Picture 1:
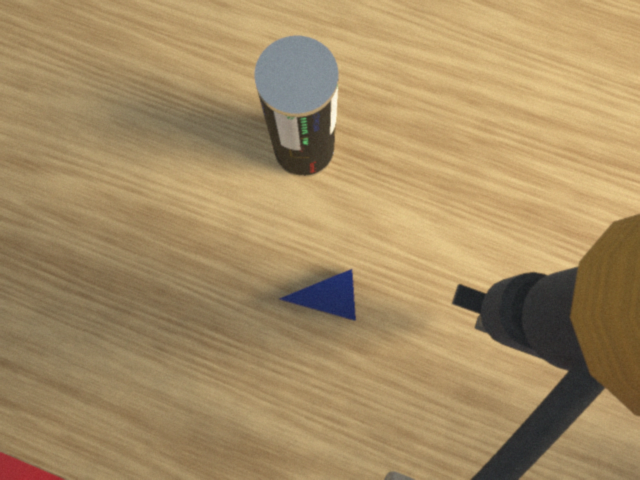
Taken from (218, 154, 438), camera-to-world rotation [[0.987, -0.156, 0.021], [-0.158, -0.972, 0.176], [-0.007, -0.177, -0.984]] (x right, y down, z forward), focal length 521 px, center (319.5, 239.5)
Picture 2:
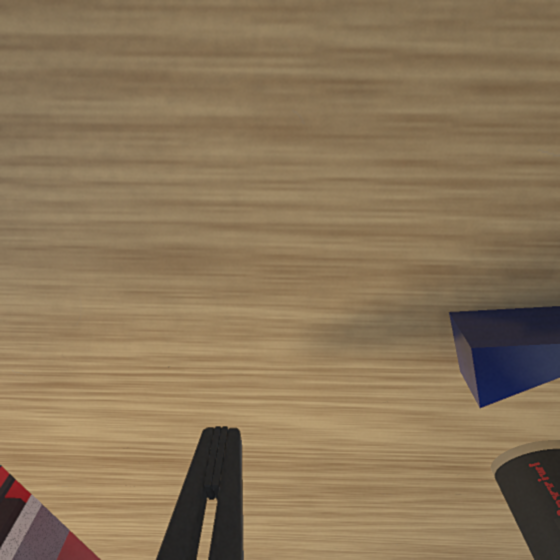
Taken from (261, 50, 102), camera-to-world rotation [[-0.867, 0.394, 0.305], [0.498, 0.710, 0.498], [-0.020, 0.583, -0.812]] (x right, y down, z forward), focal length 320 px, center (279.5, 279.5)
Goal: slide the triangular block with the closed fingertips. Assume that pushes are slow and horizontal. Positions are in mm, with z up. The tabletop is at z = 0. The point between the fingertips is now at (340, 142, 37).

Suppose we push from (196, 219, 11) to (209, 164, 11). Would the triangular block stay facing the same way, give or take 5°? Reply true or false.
false
